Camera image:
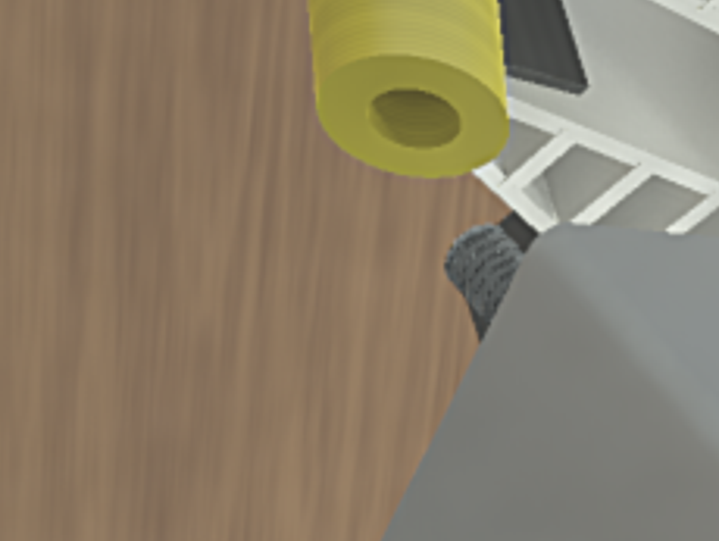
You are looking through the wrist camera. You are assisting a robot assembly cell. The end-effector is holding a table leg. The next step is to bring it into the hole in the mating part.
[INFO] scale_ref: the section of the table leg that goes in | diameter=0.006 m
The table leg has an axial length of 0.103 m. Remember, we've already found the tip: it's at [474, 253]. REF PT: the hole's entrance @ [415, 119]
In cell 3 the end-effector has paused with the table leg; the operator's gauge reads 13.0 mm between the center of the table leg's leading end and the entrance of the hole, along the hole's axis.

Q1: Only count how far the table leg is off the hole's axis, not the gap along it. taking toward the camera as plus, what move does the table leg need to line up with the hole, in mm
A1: -2.1 mm
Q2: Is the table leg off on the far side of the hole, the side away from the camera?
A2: No
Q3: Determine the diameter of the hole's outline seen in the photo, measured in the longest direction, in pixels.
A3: 95 px
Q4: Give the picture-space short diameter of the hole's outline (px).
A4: 58 px
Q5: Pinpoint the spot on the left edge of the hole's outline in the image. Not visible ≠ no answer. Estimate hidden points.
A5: [367, 115]
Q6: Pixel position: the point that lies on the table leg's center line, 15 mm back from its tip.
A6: [595, 391]
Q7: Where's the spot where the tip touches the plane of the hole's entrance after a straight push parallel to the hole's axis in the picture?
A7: [460, 105]
